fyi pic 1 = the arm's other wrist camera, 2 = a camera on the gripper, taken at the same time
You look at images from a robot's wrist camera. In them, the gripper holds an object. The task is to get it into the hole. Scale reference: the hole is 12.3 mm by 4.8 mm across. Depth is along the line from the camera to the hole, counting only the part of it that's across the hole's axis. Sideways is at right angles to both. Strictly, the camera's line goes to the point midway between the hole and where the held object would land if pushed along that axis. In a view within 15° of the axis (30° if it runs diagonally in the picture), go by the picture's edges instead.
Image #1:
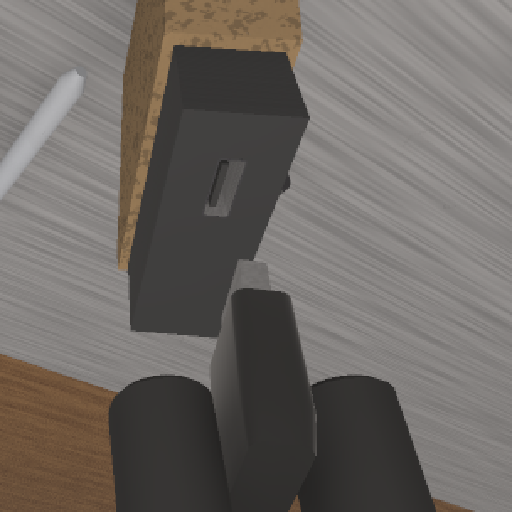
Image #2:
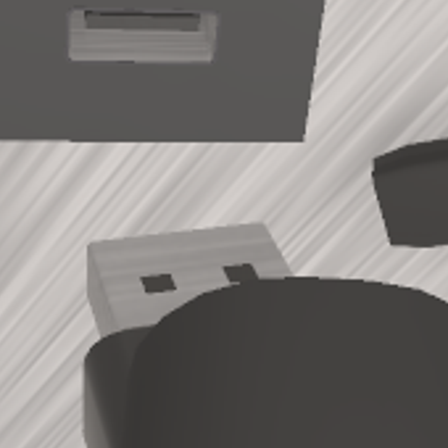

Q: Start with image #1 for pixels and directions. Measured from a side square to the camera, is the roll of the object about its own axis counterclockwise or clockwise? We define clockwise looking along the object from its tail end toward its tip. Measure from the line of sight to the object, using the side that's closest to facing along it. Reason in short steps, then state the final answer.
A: Across its tip, its midline runs from x=229, y=289 to x=256, y=293
Square to the camera, that would run from x=228, y=293 to x=257, y=289
So it's rolled about 20° clockwise
So: clockwise

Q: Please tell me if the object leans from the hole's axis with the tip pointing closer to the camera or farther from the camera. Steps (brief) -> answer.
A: Tip at x=243, y=291
30 mm back along its center line: x=258, y=414
If it were straight, that would be at x=270, y=437
The difference has a component of 22.1 px closer to the camera
At about 4.27 px/mm, that's 22.1 / 4.27 = 5.2 mm
Its tail end leans asin(5.2 / 30) = 10° that way, so its tip points farther from the camera
So: farther

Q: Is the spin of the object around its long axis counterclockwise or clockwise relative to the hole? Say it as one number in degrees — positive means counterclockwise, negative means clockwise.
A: 1

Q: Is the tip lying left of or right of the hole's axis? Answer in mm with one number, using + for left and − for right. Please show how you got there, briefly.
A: Tip at x=243, y=291, hole at x=223, y=189
Gap along the axis ≈ 29.2 mm
Pushed straight in, it lands at x=223, y=189
Its miss has a component of 0.0 px right
Scale that way ≈ 5.53 px/mm
Offset = 0.0 / 5.53 = 0.0 mm
So: 0.0

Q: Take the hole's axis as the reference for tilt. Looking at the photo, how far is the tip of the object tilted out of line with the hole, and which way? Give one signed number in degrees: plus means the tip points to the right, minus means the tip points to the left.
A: 2°
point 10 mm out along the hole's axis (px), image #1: x=229, y=220
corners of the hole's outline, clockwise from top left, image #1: x=219, y=159, x=246, y=161, x=227, y=216, x=203, y=214
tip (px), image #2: x=176, y=258
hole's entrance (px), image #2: x=143, y=37
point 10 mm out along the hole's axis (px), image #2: x=152, y=101
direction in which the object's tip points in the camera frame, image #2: [-0.33, -0.46, 0.83]
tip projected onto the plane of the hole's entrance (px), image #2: x=143, y=37
